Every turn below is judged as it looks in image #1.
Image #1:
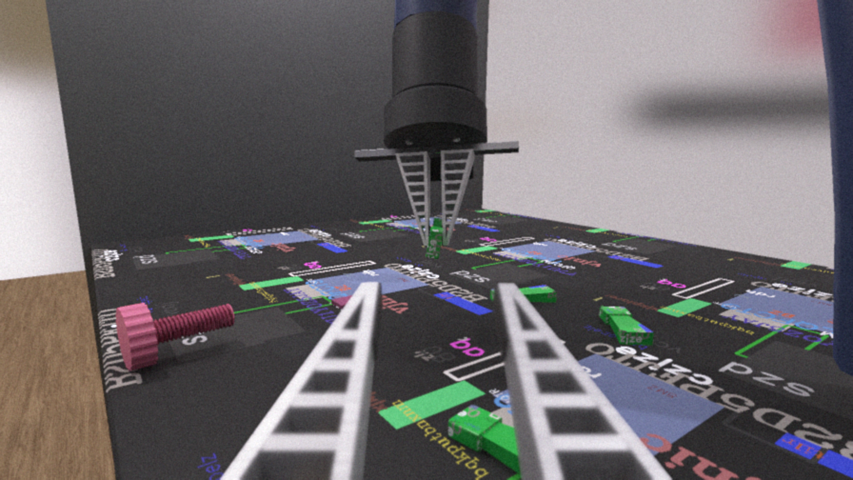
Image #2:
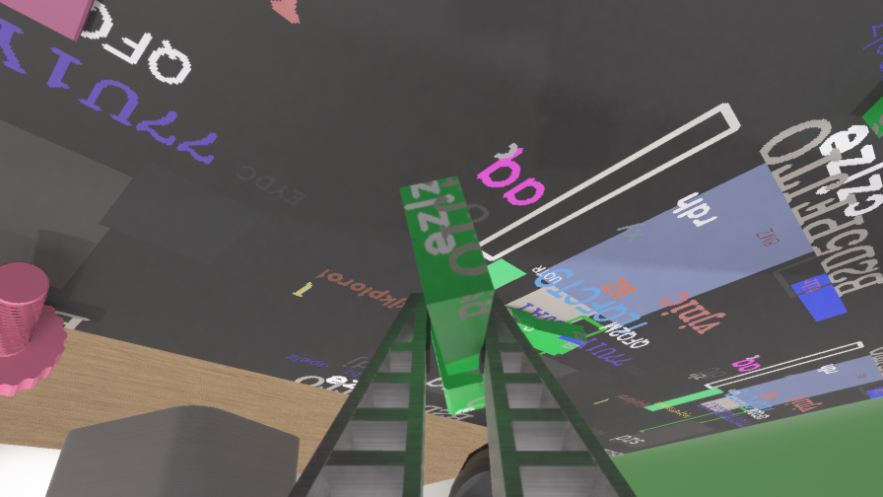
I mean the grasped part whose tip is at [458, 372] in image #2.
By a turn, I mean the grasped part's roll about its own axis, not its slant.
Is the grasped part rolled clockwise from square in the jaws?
Yes

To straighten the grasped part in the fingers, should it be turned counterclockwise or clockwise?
Counterclockwise
